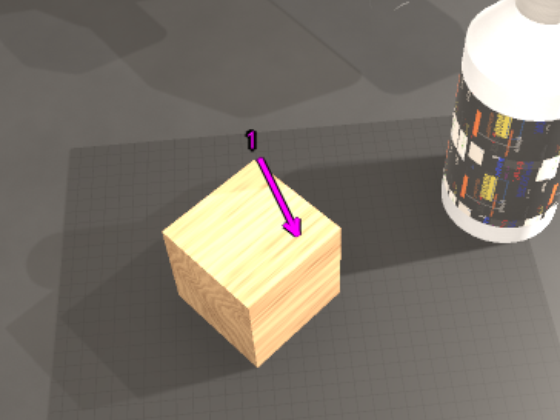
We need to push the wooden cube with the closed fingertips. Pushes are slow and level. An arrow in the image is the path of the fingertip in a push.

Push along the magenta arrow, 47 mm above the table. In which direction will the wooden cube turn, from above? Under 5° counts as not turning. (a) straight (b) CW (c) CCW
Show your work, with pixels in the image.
The push goes from (260, 160) to (296, 233).
In the image, it goes mostly down.
The center of mass is at (255, 263). Projected to the push's height, it's at (253, 245).
The push's line passes right of the center of mass.
Pushing down, right of the center of mass, turns it clockwise.
Answer: b
